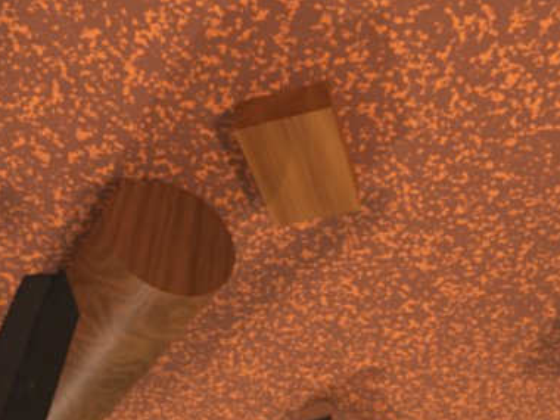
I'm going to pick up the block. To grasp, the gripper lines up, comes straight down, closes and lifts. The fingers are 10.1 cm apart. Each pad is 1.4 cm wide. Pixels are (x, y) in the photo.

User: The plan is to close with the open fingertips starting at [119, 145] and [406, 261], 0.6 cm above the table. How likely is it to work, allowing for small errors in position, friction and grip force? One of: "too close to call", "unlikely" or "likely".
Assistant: unlikely
